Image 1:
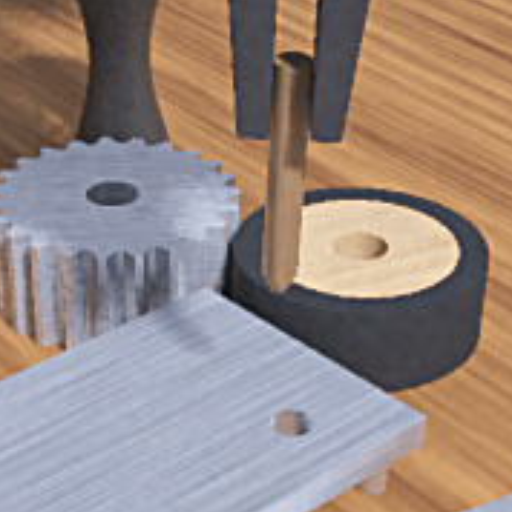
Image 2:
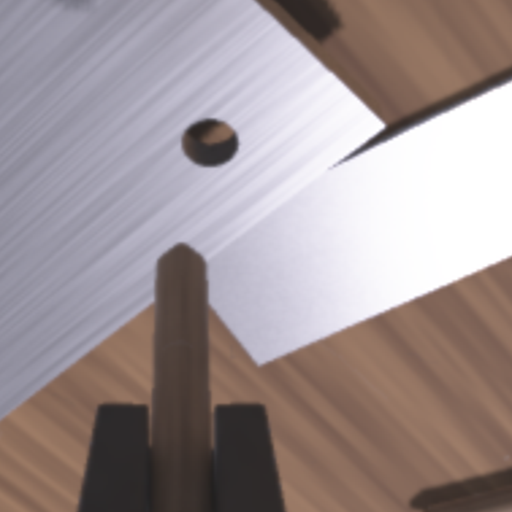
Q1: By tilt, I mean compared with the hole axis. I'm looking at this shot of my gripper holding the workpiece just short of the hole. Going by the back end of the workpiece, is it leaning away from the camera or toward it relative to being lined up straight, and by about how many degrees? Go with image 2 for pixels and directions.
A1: Away from the camera, 2°
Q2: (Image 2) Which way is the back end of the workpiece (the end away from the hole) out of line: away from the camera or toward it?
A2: Away from the camera
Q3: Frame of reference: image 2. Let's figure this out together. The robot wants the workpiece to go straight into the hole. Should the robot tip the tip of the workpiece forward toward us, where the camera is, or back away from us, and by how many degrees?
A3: Back away from us, 2 degrees.
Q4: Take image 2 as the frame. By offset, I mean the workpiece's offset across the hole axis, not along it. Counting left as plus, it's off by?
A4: 3 mm
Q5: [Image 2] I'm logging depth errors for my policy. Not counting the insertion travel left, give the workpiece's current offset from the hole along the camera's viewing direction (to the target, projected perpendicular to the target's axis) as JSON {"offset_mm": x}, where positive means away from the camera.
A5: {"offset_mm": -2}
